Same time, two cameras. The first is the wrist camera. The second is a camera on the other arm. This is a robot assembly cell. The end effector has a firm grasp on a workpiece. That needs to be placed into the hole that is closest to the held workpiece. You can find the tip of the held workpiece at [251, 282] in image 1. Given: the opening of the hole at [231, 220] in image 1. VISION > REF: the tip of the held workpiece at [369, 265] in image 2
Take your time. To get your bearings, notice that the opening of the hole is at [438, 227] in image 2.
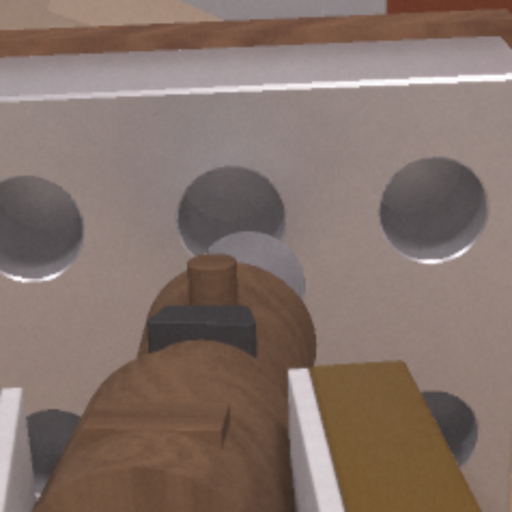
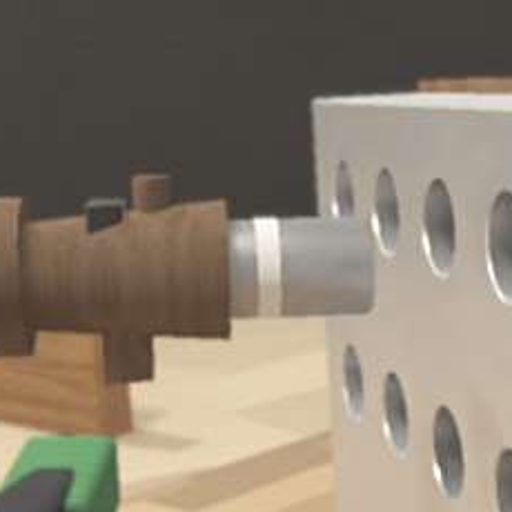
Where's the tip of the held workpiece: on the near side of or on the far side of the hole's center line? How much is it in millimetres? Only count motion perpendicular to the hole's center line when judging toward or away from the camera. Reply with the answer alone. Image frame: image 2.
Near side, 1.6 mm
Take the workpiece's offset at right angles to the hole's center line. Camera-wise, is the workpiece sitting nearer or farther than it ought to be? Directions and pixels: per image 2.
nearer
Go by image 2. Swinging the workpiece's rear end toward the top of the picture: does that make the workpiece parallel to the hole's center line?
No
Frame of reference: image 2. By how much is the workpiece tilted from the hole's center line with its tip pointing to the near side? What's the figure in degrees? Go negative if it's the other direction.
8
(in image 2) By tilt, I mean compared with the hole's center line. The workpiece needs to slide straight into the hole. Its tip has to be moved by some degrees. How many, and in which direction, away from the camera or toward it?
8 degrees, away from the camera.
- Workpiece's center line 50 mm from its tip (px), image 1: [197, 437]
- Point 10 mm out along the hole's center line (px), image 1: [233, 243]
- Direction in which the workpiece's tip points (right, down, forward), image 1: [0.11, -0.43, 0.90]
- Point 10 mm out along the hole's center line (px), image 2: [379, 232]
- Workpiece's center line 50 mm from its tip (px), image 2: [51, 276]
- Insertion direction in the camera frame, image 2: [0.96, -0.10, 0.25]
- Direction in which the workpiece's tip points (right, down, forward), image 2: [0.99, -0.04, 0.12]
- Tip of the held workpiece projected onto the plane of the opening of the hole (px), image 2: [444, 258]
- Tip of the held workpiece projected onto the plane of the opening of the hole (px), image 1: [248, 250]
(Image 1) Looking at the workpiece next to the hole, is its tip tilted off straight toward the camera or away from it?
Its tip is tilted off away from the camera.
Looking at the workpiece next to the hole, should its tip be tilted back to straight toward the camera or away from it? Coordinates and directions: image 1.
Its tip should be tilted back toward the camera.
